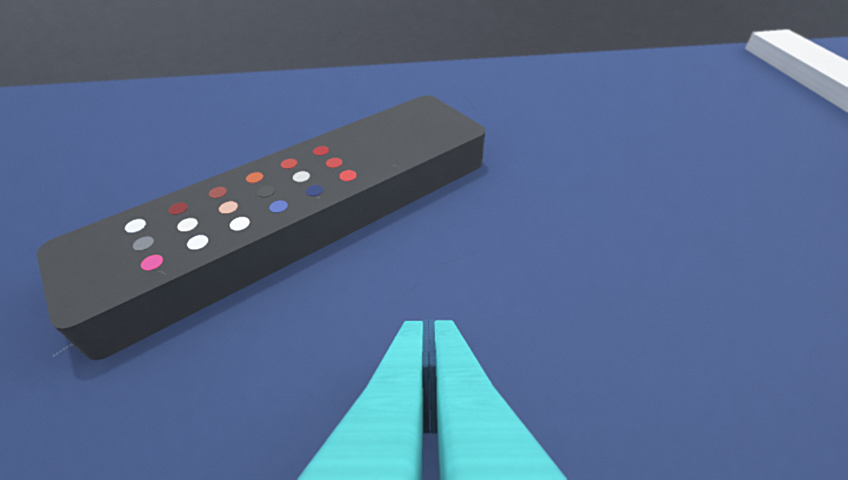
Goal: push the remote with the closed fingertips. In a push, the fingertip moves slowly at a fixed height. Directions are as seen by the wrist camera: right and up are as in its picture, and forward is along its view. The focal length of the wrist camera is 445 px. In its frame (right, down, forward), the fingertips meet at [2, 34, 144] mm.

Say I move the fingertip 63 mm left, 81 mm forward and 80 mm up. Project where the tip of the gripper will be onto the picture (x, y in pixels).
[301, 148]

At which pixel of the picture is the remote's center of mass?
[297, 198]

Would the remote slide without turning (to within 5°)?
No.
